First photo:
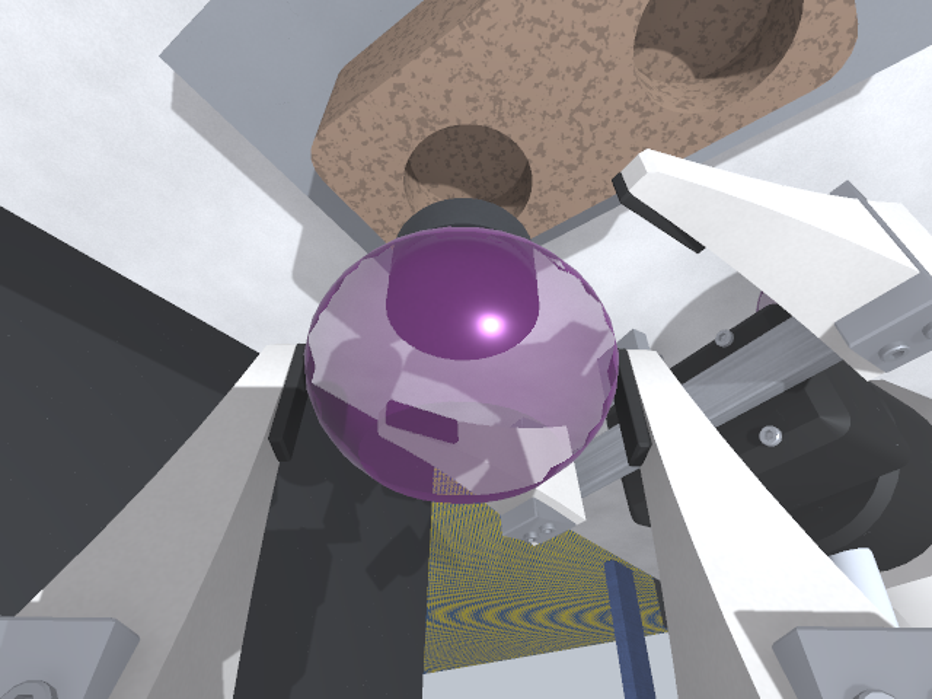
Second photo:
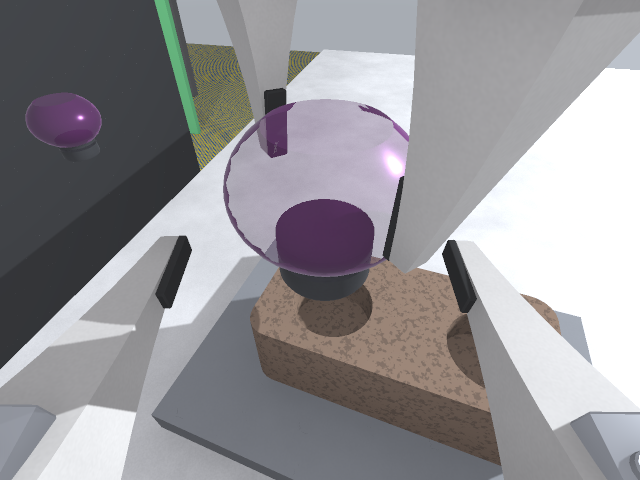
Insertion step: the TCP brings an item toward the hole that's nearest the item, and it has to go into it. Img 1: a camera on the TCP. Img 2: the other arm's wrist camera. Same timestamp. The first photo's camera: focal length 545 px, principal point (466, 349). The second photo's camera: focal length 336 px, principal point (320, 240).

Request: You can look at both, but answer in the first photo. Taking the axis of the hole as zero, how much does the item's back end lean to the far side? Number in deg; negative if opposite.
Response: 0.0
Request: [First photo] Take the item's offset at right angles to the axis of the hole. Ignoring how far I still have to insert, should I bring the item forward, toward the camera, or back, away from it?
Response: I should bring it forward.
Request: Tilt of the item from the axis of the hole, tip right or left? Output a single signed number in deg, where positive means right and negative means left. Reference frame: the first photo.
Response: 0.0
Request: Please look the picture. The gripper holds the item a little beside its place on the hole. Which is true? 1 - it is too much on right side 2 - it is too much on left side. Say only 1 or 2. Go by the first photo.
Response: 2
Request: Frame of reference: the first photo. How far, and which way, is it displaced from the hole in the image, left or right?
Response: 0.8 mm left
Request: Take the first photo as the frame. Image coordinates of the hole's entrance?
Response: (467, 186)
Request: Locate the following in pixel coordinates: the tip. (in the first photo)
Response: (463, 254)
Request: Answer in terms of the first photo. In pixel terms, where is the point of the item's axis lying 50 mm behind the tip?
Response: (460, 443)
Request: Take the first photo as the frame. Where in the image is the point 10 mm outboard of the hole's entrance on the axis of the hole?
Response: (467, 209)
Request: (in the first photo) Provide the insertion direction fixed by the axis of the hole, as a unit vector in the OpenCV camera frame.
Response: [0.01, -0.76, 0.65]
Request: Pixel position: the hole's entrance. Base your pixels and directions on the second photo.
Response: (332, 301)
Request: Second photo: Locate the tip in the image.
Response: (324, 267)
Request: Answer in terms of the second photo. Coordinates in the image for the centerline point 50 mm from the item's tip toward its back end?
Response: (326, 135)
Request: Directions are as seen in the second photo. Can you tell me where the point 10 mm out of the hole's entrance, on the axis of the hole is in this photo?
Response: (333, 285)
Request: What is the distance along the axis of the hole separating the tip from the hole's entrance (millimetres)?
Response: 22.1 mm
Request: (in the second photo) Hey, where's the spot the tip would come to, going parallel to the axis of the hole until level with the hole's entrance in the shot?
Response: (323, 304)
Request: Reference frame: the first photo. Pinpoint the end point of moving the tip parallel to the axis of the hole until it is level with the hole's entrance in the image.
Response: (464, 198)
